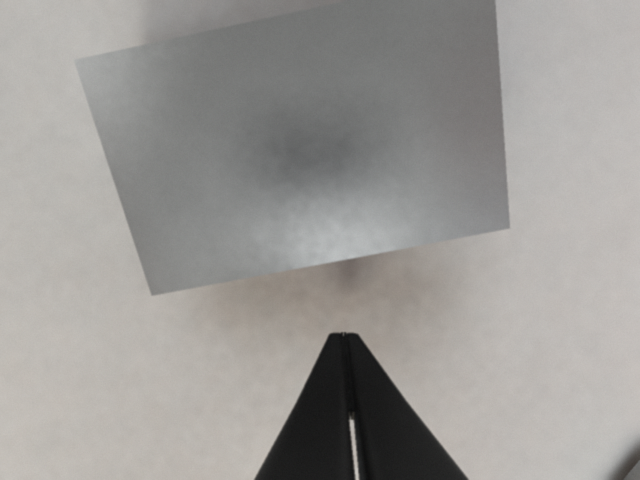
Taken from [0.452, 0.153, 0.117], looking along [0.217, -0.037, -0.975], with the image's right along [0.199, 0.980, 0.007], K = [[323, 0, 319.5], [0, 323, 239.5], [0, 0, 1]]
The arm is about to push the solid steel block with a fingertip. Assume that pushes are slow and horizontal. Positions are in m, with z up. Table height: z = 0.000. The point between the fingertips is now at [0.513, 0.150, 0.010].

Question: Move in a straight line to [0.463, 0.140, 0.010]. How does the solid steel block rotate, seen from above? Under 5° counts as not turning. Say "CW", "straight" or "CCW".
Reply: CW
